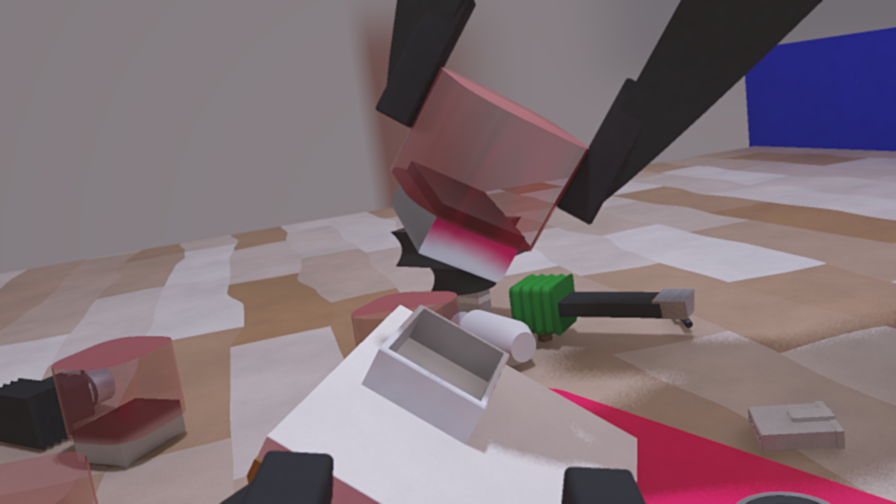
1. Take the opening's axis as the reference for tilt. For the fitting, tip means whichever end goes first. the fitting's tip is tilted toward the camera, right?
yes

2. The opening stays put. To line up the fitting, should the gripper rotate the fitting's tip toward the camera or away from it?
Rotate the tip 2° away from the camera.

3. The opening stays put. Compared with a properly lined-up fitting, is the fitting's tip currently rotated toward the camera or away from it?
The tip is rotated 2° toward the camera.

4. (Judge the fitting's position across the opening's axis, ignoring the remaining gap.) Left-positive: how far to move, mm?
-15 mm

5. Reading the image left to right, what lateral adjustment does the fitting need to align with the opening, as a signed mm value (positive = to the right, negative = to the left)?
+15 mm

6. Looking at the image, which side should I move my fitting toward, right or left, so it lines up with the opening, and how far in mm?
Right, 15 mm
